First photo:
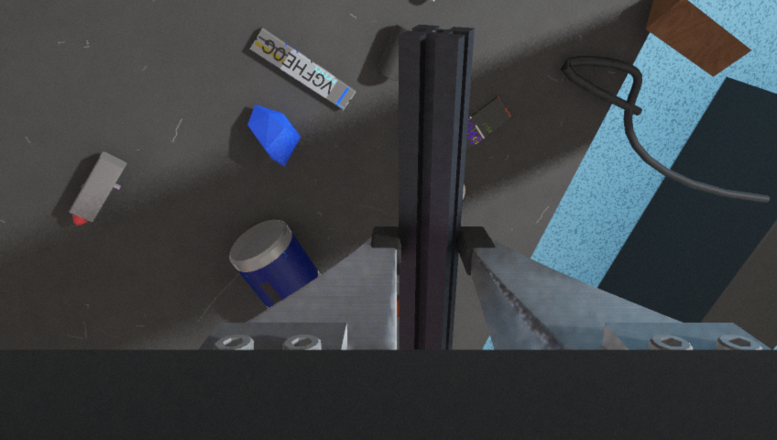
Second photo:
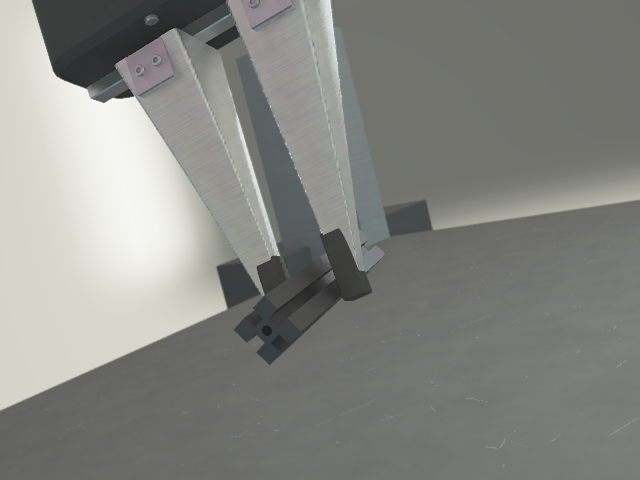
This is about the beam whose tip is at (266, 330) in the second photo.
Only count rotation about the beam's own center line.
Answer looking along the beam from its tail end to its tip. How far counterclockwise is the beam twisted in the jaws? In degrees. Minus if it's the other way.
-22
